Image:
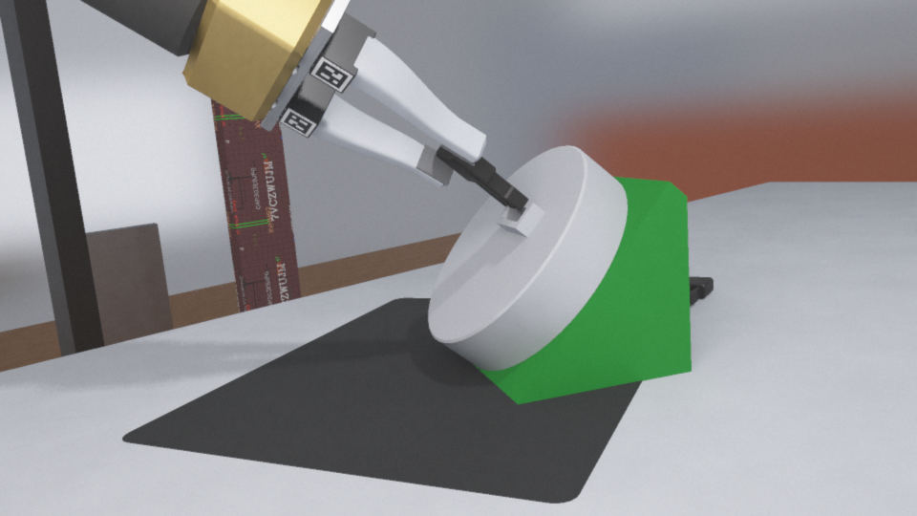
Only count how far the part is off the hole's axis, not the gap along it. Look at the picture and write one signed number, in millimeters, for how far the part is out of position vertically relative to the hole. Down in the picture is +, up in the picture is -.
-5.1 mm
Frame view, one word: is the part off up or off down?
up
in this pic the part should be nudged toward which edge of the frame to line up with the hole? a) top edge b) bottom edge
b
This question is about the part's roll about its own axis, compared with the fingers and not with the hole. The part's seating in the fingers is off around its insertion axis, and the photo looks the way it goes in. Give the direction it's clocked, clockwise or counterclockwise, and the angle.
clockwise, 26.8°
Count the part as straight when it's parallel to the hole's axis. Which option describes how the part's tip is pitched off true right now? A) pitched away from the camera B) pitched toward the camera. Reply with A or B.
A
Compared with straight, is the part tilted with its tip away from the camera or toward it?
It's tilted with its tip away from the camera.
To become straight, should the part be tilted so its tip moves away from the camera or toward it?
It should be tilted so its tip moves toward the camera.
